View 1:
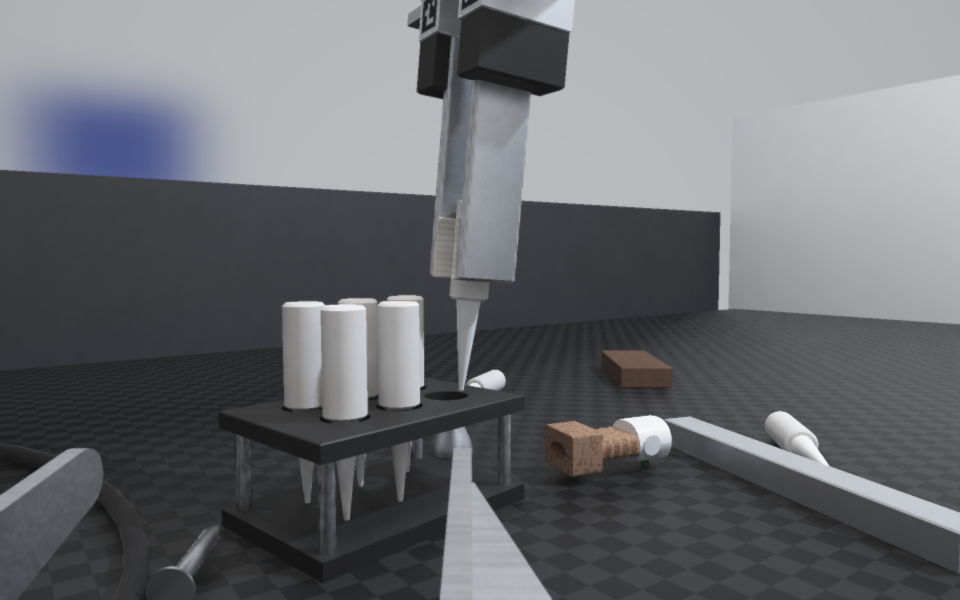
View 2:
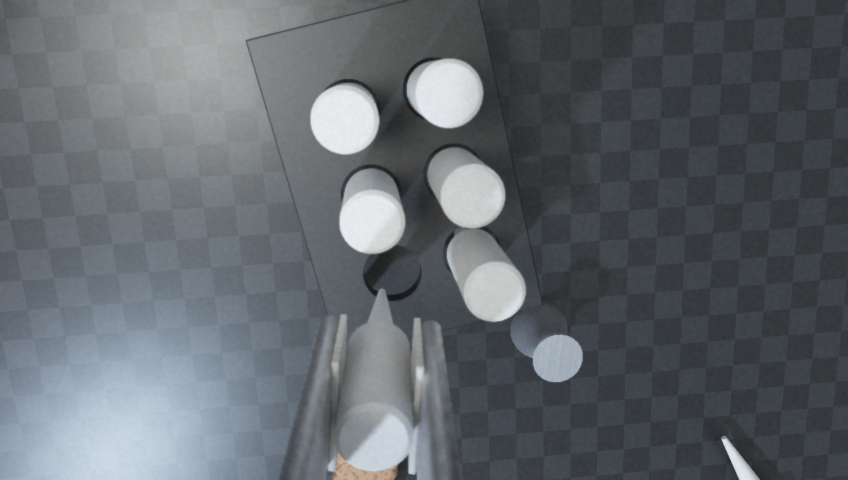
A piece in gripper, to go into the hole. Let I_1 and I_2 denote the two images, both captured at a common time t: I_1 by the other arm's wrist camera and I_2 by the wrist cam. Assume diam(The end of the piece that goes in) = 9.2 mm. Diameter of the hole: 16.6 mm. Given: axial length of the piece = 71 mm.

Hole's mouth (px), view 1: [446, 395]
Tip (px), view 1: [461, 390]
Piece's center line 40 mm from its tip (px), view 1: [469, 284]
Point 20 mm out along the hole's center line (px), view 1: [446, 343]
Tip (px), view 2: [382, 291]
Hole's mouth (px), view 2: [392, 273]
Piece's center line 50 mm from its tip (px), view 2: [376, 381]
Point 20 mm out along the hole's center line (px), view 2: [395, 295]
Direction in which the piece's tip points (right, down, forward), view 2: [-0.04, -0.31, 0.95]
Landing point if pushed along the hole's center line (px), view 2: [381, 289]
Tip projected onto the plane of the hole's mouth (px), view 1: [461, 395]
